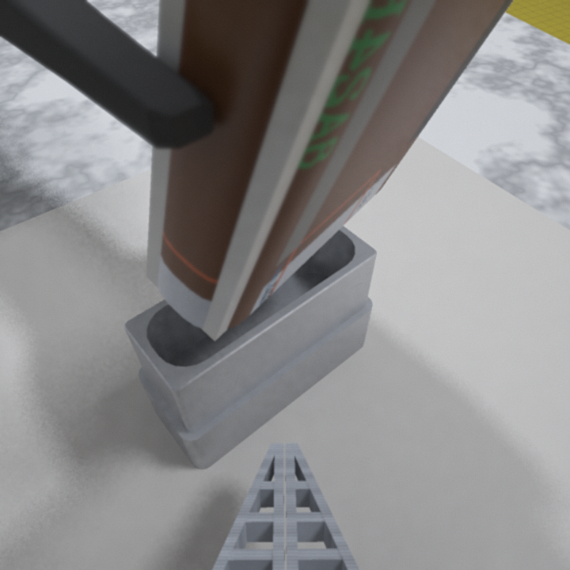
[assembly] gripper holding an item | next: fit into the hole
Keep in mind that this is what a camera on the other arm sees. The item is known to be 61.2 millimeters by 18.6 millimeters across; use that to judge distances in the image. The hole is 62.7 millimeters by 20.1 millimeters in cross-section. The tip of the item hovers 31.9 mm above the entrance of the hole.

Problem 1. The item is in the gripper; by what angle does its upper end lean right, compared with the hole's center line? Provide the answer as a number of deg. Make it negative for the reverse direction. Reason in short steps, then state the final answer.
Tip at (286, 218)
30 mm back along its center line: (339, 103)
If it were straight, that would be at (285, 74)
The difference has a component of 51.0 px right
At about 6.52 px/mm, that's 51.0 / 6.52 = 7.8 mm
Its upper end leans asin(7.8 / 30) = 15° that way, so its tip points left
Answer: +15

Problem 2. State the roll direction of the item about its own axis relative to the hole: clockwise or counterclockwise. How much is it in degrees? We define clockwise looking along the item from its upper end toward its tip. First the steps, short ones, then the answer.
Across its tip, its midline runs from (254, 190) to (318, 246)
Matched to the hole, that would run from (260, 187) to (312, 250)
So it's rolled about 12° counterclockwise
Answer: Counterclockwise, 12°

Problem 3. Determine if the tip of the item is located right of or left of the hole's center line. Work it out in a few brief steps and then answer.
Tip at (286, 218), hole at (257, 285)
Gap along the axis ≈ 31.9 mm
Pushed straight in, it lands at (286, 311)
Its miss has a component of 27.3 px right
Scale that way ≈ 3.85 px/mm
Offset = 27.3 / 3.85 = 7.1 mm
Answer: Right

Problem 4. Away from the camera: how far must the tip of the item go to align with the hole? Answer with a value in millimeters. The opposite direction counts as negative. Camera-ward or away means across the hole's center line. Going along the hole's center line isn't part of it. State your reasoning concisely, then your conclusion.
Tip at (286, 218), hole at (257, 285)
Gap along the axis ≈ 31.9 mm
Pushed straight in, it lands at (286, 311)
Its miss has a component of 26.9 px toward the camera
Scale that way ≈ 3.03 px/mm
Offset = 26.9 / 3.03 = 8.9 mm
Answer: +8.9

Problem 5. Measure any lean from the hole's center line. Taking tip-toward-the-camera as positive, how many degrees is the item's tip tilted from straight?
-12 degrees

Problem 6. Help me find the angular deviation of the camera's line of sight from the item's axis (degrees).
39°

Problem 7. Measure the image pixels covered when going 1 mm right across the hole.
3.8
